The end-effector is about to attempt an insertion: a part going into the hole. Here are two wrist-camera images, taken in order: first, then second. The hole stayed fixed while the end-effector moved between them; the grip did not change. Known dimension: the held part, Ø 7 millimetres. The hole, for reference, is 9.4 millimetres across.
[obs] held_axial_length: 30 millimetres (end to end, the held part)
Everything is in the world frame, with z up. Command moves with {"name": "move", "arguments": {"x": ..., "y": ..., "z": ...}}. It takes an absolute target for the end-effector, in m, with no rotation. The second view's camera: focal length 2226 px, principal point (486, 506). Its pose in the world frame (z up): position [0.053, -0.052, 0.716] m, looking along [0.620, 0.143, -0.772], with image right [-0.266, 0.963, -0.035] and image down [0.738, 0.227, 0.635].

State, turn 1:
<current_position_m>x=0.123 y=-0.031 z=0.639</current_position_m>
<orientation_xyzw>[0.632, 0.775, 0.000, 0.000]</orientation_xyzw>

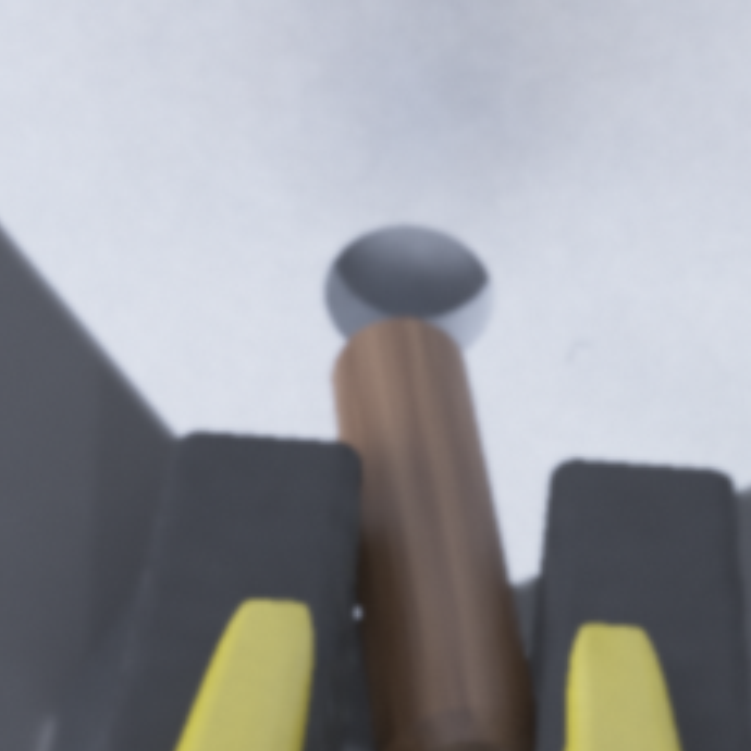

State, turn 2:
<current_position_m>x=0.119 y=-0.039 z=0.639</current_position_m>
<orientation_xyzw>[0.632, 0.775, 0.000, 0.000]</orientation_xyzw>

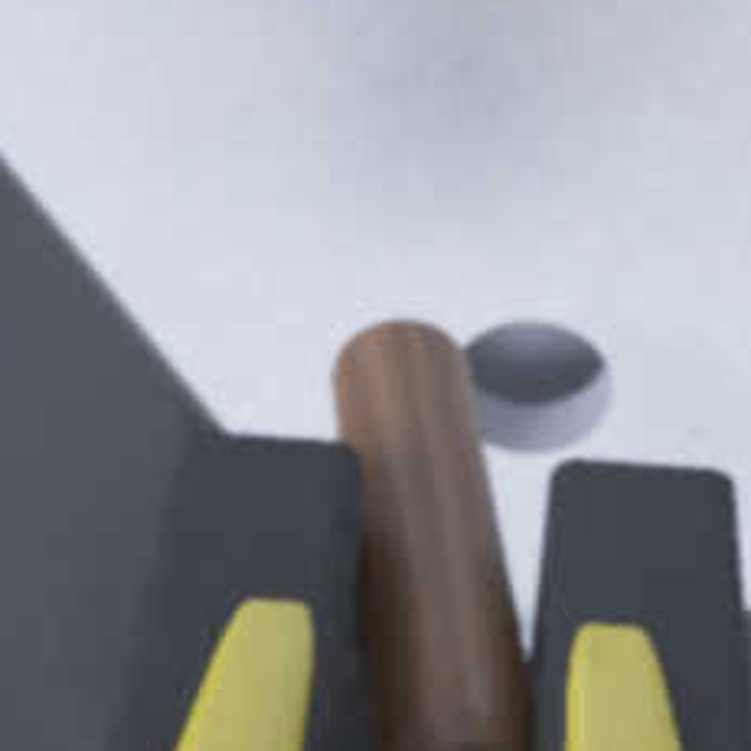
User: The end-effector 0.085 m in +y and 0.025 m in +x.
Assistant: {"name": "move", "arguments": {"x": 0.144, "y": 0.046, "z": 0.639}}
